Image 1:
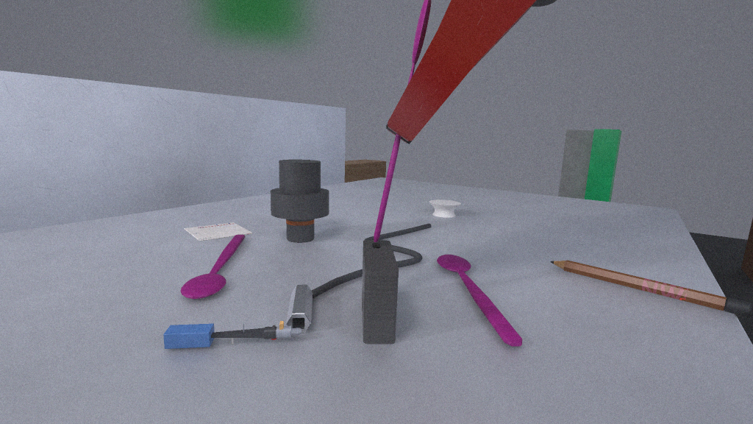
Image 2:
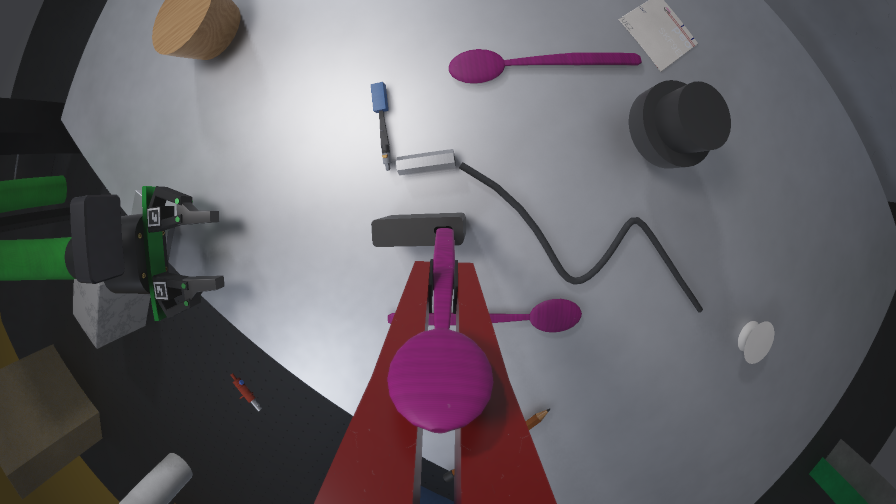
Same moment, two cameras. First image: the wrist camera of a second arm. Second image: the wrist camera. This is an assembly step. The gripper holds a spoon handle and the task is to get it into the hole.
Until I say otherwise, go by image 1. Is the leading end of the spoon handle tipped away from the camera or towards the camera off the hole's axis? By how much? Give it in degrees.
towards, 5.5°
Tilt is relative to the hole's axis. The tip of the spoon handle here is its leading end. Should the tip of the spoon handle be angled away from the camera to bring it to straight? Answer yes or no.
yes
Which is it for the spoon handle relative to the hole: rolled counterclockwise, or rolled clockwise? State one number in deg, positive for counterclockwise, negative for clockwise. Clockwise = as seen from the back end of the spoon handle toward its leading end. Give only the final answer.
-4.5
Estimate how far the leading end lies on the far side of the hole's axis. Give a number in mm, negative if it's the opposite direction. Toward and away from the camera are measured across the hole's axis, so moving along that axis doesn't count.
1.3
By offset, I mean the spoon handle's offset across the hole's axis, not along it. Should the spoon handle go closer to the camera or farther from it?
Closer
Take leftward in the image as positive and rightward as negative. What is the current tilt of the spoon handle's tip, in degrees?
10.2°
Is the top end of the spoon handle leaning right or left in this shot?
Right.
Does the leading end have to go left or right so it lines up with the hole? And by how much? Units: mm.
right, 0.6 mm
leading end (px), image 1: (375, 241)
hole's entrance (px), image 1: (376, 245)
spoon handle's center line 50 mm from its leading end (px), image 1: (392, 163)
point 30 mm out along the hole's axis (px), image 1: (378, 198)
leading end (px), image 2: (445, 229)
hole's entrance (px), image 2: (443, 230)
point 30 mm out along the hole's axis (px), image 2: (437, 236)
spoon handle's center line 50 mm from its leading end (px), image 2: (444, 260)
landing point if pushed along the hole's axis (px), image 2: (445, 229)
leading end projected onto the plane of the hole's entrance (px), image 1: (375, 244)
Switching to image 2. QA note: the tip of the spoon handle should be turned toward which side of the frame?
Right
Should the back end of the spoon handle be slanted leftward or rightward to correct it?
It should be slanted leftward.
